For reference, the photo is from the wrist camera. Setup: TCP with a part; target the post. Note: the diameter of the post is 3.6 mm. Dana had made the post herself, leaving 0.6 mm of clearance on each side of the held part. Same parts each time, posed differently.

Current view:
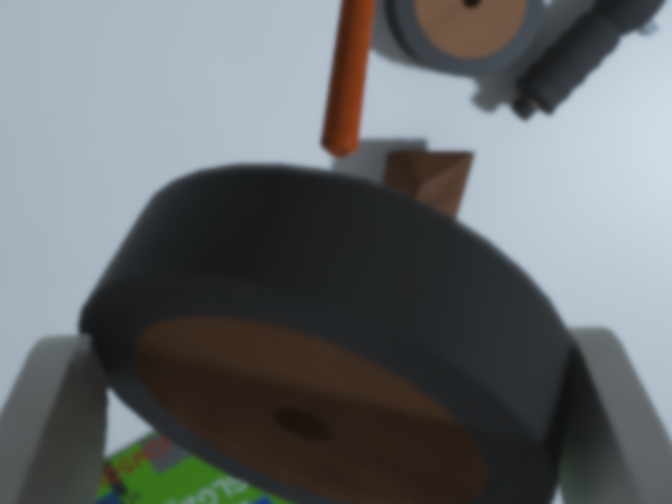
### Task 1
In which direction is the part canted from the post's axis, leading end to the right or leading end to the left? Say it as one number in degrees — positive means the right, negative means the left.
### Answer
+12
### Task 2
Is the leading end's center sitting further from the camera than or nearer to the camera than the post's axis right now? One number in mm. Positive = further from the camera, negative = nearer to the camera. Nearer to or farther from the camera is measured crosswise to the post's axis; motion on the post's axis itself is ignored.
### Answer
+1
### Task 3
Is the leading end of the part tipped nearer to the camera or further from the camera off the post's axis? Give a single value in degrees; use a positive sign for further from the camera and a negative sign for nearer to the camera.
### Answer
+7
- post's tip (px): [338, 151]
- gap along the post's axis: 15 mm

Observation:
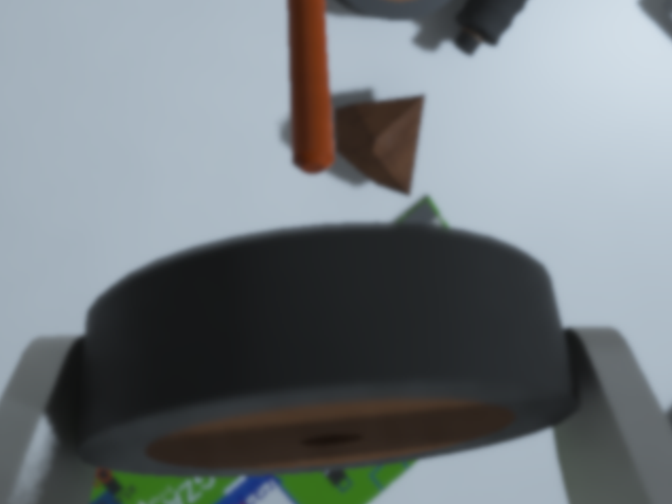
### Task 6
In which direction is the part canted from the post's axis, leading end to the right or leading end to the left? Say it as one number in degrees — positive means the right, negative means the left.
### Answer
-2
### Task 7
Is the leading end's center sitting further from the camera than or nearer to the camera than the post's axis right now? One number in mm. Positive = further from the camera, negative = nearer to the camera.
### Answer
+4
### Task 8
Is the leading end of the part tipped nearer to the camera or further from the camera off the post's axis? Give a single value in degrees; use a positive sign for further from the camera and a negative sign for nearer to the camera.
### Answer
0
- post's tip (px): [313, 169]
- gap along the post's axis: 10 mm

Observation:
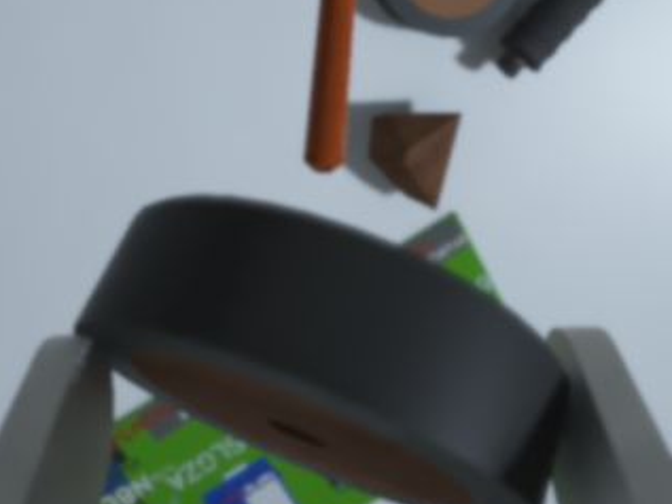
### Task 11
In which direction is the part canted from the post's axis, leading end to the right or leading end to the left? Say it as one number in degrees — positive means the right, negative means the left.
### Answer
+17
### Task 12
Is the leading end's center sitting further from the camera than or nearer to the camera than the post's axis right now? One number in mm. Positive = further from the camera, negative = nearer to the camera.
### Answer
+1
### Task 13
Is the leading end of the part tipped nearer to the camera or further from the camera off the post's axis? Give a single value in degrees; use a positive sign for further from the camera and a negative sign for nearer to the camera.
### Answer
-1
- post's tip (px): [322, 168]
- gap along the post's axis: 12 mm

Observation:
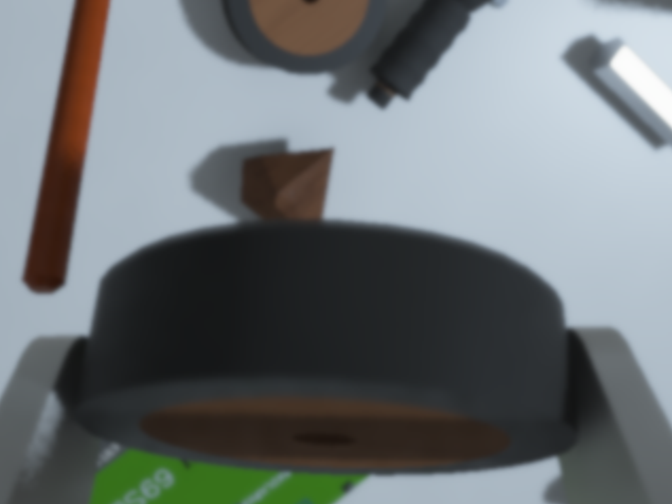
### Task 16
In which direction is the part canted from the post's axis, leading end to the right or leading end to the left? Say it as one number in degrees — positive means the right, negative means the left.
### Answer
+3
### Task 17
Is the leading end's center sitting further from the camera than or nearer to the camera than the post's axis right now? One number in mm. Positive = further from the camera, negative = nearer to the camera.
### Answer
-6
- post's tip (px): [42, 290]
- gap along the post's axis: 3 mm

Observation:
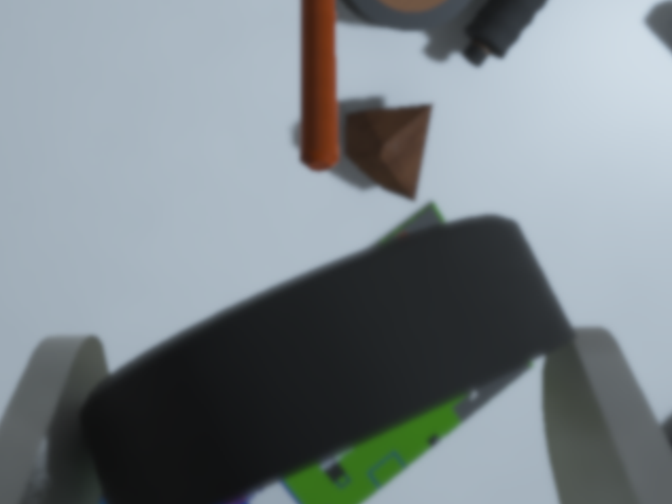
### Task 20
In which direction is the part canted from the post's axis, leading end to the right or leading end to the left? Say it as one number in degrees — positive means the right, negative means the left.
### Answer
-23
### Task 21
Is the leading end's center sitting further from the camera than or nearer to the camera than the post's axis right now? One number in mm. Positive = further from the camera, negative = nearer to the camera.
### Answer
-2
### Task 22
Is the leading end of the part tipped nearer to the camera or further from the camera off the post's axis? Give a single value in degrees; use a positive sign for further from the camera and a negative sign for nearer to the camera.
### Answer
-10
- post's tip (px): [319, 166]
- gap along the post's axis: 14 mm

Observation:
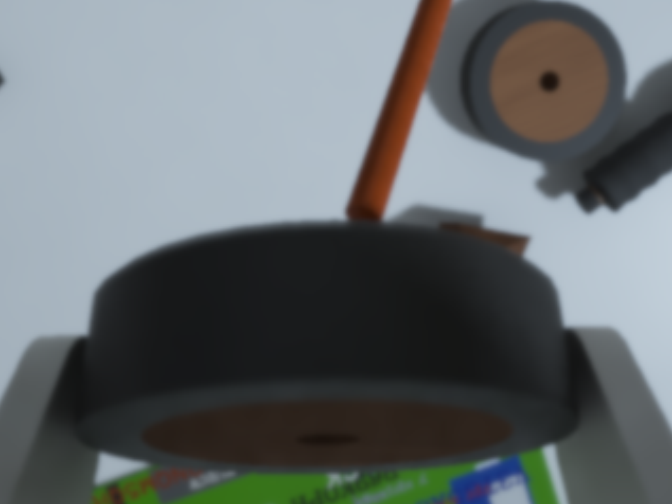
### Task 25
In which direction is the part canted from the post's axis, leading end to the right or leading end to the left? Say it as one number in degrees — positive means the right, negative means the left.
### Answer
-19
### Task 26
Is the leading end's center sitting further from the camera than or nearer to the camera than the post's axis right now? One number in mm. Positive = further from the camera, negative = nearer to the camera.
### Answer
-2
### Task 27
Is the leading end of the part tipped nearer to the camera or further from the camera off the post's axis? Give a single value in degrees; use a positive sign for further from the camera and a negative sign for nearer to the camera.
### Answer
-6
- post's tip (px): [360, 223]
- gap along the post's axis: 10 mm

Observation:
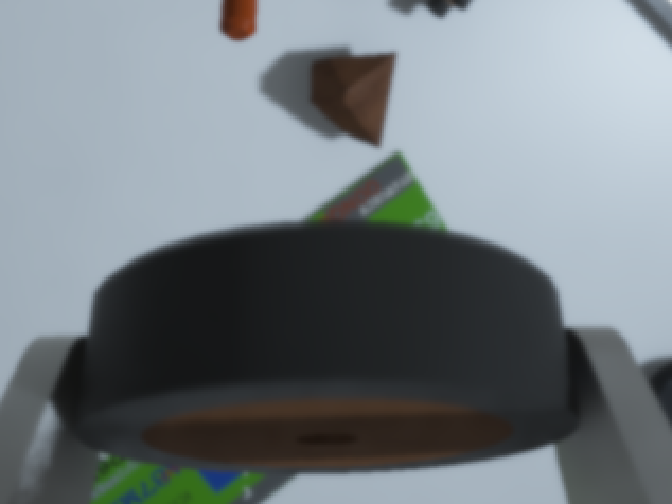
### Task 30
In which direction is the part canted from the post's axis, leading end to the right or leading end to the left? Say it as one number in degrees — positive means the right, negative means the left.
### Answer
0
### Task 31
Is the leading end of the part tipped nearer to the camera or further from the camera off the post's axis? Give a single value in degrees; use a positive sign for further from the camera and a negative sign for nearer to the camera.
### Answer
0
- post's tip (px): [237, 34]
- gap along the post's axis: 27 mm

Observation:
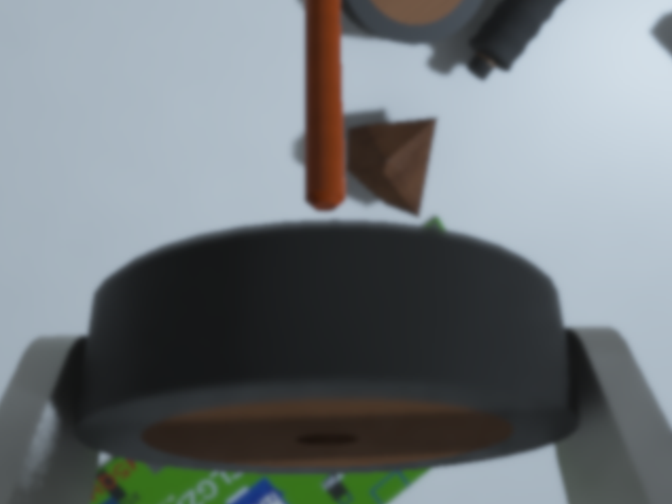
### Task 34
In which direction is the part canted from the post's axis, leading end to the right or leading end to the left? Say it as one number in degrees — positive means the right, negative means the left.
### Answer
0
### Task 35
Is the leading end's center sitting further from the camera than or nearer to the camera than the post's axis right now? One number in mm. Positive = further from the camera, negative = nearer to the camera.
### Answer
0
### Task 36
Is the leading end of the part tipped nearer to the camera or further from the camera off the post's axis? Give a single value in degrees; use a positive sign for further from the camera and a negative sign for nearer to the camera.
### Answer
0
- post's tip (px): [324, 207]
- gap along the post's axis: 9 mm
